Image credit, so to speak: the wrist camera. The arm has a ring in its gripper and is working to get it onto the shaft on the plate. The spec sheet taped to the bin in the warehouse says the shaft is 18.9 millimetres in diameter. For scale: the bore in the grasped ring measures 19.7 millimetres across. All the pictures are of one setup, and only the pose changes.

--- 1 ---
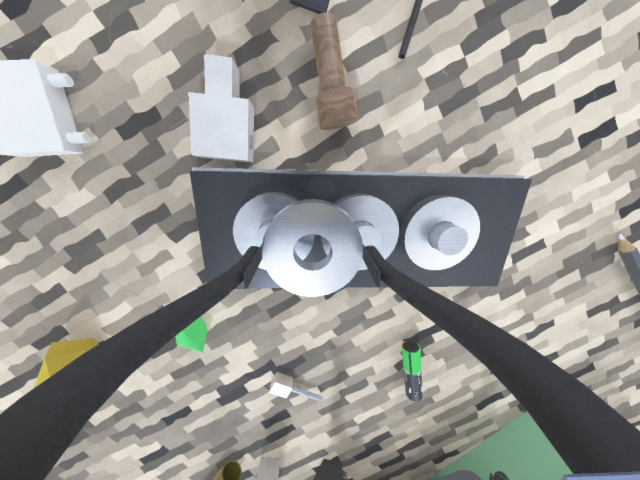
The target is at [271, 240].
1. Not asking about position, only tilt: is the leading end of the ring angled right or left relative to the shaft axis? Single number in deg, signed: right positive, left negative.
2
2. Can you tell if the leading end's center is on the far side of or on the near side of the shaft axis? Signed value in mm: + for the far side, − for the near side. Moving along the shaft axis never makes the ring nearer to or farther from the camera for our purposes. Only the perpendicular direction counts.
-5.1

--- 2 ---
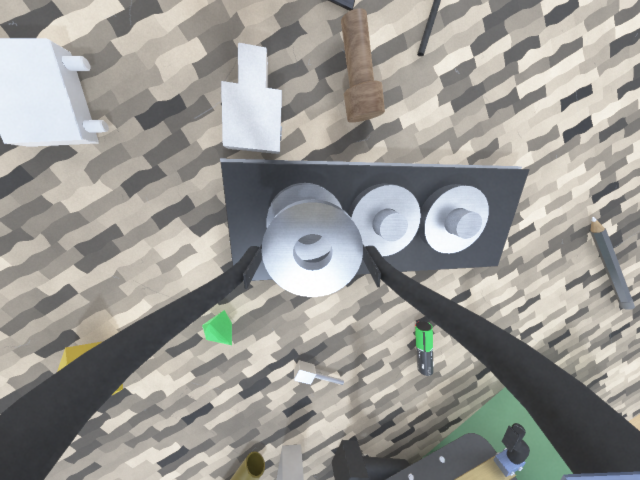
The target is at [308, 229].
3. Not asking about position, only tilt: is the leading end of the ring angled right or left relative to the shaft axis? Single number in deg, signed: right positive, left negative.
7
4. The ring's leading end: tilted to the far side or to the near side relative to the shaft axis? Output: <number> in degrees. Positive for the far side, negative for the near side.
3
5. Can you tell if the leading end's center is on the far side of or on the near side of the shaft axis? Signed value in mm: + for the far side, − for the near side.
4.0

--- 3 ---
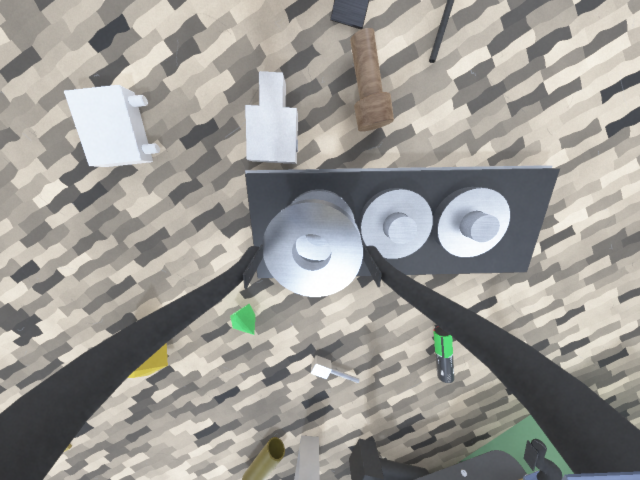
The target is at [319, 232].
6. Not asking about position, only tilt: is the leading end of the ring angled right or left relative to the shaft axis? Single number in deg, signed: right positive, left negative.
7
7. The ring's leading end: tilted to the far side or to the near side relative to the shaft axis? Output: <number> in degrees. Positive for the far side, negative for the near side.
0
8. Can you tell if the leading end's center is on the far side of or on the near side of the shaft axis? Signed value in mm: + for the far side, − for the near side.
-1.0
